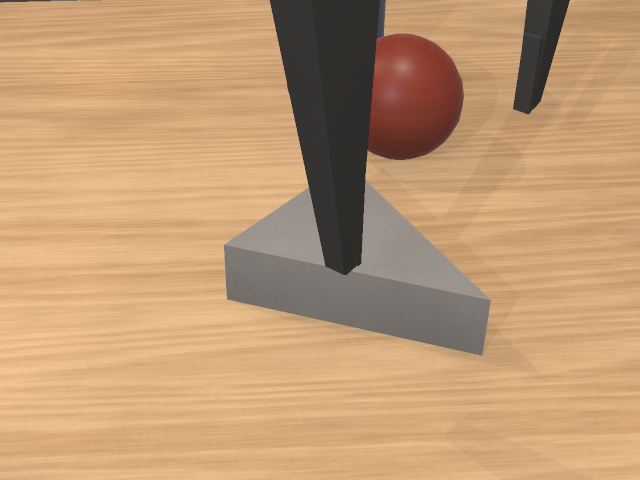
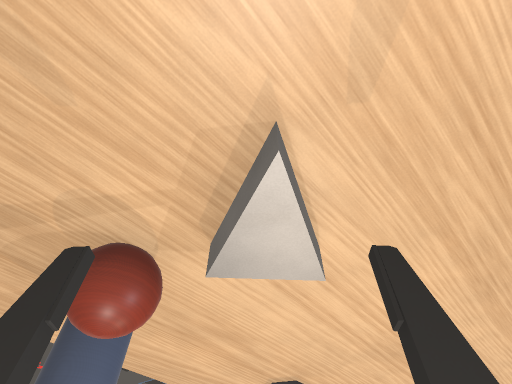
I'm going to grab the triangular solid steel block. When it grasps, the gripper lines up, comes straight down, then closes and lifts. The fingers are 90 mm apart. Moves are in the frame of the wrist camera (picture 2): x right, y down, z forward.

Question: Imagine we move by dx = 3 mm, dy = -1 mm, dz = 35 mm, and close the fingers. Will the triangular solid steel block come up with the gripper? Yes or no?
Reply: Yes
